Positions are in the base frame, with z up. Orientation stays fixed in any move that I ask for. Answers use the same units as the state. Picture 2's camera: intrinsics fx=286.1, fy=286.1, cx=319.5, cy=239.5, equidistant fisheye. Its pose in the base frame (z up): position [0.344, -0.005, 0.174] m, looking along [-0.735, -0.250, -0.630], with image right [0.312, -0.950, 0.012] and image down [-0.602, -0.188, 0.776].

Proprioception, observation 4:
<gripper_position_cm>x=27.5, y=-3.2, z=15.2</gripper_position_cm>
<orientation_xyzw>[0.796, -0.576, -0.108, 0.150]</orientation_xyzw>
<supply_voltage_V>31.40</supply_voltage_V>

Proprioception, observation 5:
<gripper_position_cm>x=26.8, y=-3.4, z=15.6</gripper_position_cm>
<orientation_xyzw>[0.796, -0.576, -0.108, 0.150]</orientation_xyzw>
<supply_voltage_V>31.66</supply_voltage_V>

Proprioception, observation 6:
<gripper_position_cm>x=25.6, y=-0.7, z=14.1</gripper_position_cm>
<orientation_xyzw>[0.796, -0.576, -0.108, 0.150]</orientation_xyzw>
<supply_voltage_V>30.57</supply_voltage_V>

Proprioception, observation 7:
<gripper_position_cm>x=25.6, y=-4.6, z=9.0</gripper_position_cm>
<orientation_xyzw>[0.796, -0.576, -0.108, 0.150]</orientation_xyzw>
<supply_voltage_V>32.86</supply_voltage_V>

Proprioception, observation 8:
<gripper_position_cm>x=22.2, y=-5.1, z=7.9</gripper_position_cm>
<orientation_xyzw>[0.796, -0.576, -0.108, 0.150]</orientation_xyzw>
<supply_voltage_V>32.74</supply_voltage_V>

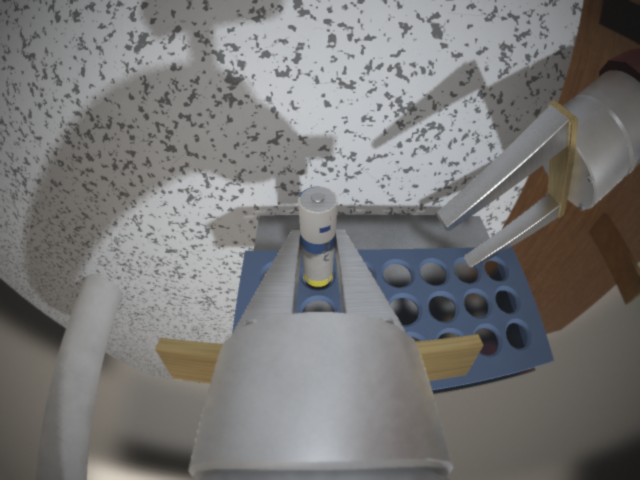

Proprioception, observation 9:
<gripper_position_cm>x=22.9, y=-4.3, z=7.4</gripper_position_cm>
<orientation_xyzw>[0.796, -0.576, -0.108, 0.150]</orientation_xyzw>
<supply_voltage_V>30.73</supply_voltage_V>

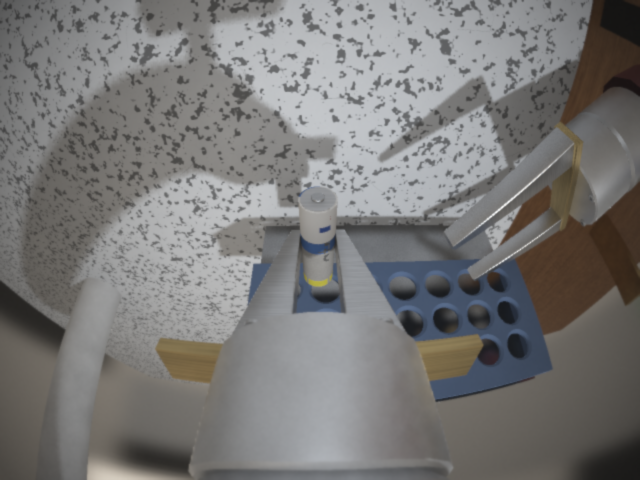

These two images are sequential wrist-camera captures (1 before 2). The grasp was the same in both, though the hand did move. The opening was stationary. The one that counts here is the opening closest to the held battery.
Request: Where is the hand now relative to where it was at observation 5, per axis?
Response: x=-3.9, y=-0.9, z=-8.2

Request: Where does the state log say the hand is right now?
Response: x=22.9, y=-4.3, z=7.4

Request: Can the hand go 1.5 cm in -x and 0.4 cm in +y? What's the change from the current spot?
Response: x=-1.5, y=0.4, z=0.0

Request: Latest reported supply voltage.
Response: 30.73 V
